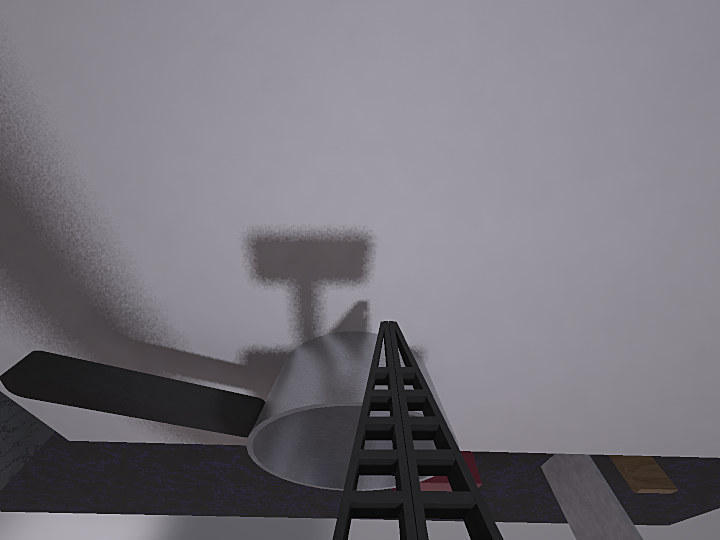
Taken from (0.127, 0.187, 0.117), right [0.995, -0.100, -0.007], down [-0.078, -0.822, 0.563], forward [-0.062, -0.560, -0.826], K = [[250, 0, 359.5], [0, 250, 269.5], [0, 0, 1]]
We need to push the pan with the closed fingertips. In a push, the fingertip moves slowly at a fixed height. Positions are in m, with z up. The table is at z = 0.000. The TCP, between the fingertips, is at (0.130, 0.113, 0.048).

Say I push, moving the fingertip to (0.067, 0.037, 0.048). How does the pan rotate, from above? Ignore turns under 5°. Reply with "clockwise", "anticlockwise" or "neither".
anticlockwise
